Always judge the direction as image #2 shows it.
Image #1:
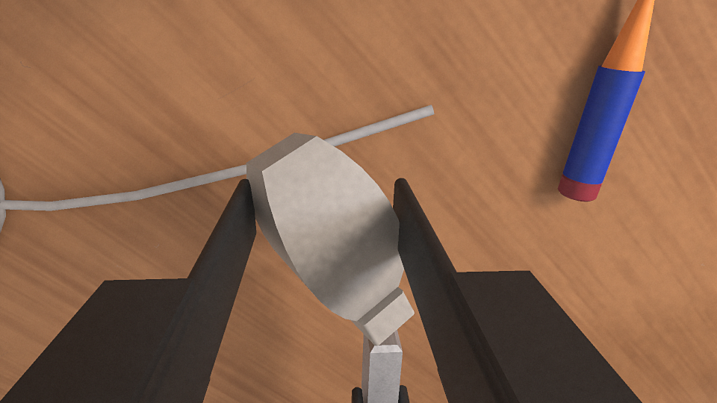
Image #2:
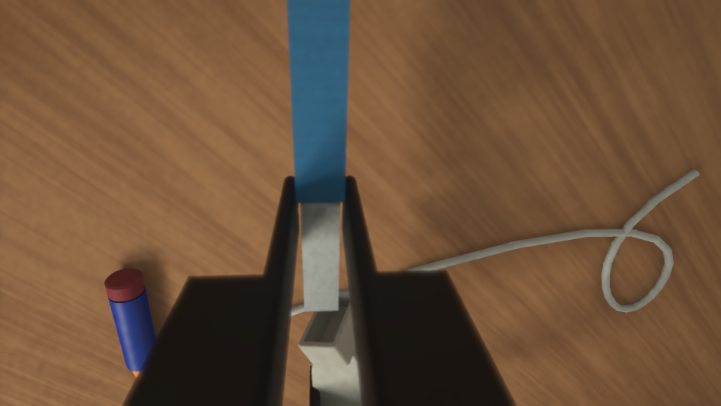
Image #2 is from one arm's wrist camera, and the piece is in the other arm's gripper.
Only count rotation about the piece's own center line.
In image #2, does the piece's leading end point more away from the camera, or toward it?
toward
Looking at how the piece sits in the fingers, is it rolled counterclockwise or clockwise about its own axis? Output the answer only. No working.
clockwise
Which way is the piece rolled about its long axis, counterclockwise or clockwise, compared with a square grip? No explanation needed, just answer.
clockwise
